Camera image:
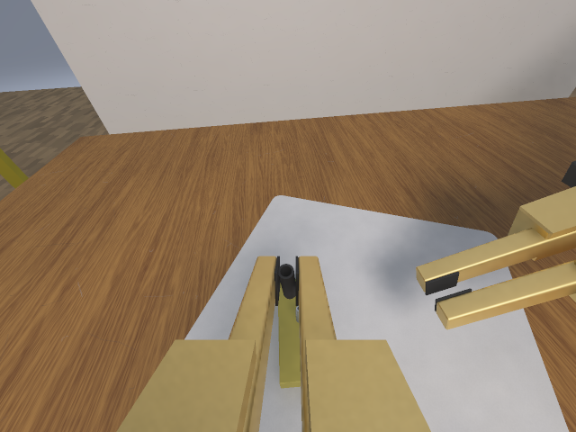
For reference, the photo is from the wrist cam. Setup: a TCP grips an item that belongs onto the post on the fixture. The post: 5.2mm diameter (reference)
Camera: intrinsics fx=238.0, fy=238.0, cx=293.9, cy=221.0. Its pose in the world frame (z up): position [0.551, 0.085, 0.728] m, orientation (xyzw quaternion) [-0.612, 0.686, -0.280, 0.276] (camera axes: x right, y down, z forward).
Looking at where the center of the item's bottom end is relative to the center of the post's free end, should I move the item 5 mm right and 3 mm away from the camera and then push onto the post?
Not yet. Tilt the item's top 10.2° away from the camera, pivoting on its bottom. Then make that move, and push it straight on.

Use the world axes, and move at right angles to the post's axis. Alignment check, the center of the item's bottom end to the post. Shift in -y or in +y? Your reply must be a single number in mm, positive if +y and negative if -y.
-5

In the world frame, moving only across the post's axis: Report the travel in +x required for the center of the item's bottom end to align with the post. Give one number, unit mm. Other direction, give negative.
3

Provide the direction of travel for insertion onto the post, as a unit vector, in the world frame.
[0.00, 0.00, -1.00]

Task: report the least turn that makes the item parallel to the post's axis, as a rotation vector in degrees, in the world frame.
[2, 10, 0]

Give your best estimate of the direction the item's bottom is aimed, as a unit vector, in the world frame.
[0.18, -0.03, -0.98]

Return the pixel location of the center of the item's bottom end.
x=290, y=292

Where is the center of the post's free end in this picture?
x=299, y=308

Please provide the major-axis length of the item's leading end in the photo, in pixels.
14 px

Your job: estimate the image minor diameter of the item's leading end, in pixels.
13 px

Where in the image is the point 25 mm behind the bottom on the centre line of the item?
x=286, y=275

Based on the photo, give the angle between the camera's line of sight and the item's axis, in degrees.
19.9°

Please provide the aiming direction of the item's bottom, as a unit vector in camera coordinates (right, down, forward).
[0.05, 0.59, 0.81]

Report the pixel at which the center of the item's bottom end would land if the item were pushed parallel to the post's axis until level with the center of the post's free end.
x=291, y=313
